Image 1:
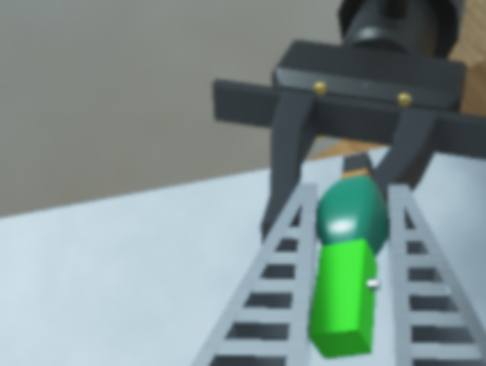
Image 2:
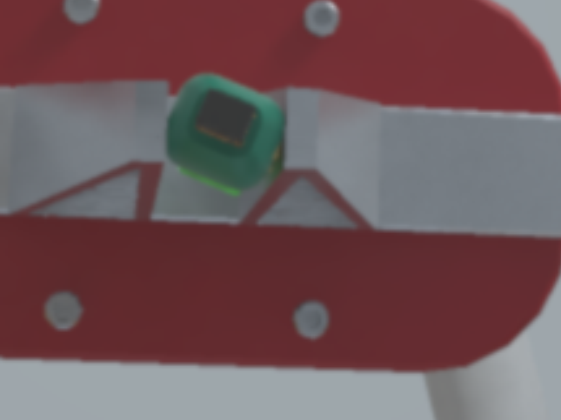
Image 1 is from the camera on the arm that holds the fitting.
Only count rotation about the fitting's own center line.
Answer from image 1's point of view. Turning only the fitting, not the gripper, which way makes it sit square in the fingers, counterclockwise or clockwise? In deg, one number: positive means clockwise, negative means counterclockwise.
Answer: 20.7
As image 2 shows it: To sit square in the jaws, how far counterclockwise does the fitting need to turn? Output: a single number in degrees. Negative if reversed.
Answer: 20.7
